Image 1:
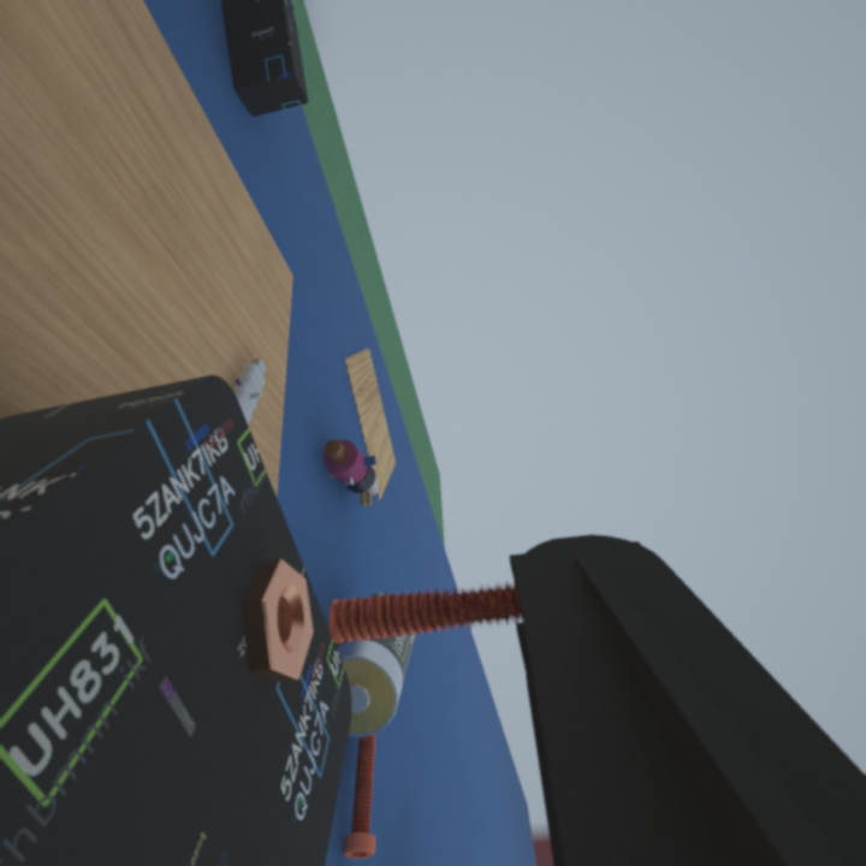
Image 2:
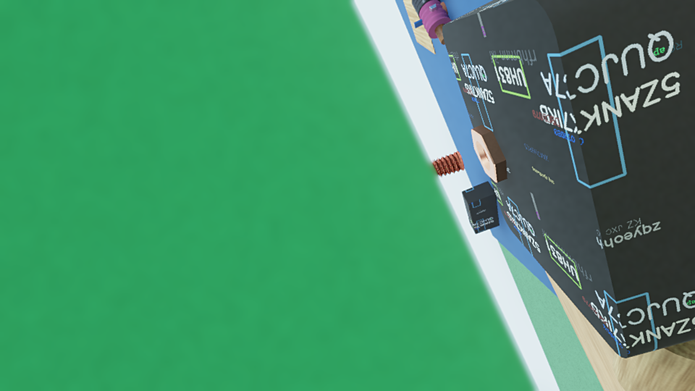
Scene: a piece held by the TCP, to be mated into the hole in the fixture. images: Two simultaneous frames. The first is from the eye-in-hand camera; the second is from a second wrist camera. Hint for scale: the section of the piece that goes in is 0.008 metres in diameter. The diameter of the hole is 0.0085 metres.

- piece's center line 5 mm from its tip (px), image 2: [447, 164]

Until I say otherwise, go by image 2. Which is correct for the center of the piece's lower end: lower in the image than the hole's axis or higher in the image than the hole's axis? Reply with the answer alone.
higher
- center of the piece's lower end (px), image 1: [334, 621]

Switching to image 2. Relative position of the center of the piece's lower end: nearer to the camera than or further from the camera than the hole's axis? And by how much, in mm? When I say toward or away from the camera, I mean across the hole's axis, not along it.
1.1 mm nearer

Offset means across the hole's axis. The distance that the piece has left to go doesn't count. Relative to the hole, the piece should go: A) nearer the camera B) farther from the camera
B
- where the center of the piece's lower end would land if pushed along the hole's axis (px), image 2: [482, 151]
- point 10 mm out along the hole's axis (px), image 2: [456, 166]
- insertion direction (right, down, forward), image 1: [-0.98, 0.18, 0.09]
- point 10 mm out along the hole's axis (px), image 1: [343, 610]
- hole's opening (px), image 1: [291, 618]
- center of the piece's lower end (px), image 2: [461, 160]
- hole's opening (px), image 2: [483, 155]
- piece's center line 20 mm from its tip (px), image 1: [442, 610]
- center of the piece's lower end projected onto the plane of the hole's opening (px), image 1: [293, 627]

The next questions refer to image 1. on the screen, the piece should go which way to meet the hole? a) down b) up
b

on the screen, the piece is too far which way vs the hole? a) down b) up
a

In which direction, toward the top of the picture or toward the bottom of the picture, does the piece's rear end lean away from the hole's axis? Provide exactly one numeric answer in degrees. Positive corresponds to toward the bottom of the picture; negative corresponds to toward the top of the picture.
2.4
